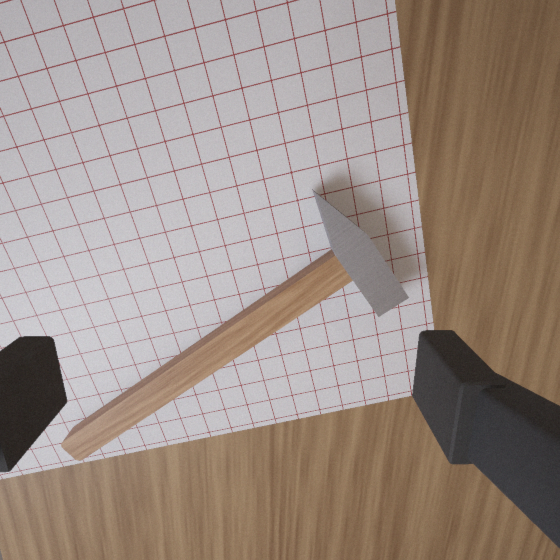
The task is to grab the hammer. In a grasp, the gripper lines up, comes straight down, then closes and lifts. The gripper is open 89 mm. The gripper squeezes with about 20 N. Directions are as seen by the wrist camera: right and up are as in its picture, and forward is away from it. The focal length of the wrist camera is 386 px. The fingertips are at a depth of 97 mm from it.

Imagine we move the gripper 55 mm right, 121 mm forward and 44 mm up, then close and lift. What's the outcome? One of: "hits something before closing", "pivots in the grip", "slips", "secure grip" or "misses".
secure grip

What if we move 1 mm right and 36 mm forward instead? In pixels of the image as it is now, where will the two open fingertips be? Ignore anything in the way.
(125, 345) and (382, 341)
